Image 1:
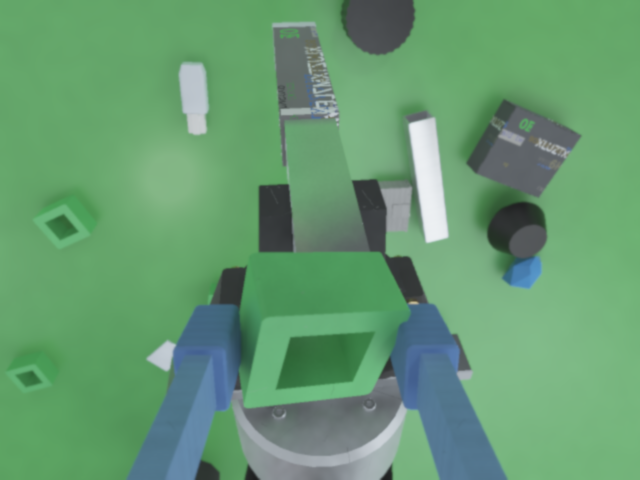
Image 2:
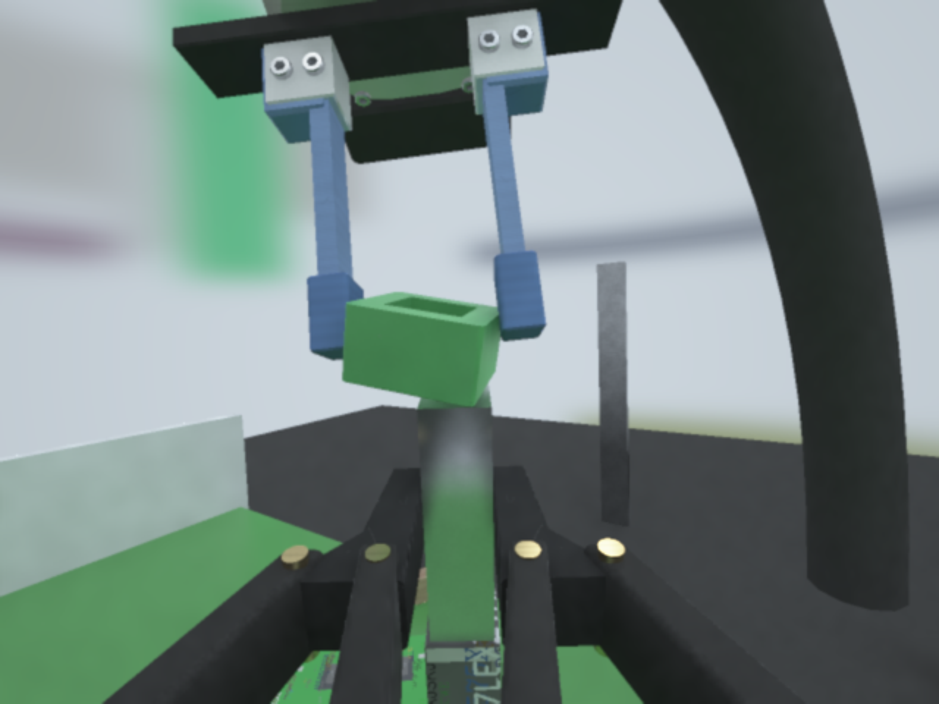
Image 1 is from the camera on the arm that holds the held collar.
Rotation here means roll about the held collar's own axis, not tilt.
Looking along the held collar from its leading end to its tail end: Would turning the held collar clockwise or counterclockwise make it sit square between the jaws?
clockwise
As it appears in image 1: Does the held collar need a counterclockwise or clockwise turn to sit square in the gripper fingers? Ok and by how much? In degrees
counterclockwise, 13 deg
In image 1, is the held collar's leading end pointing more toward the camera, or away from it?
away
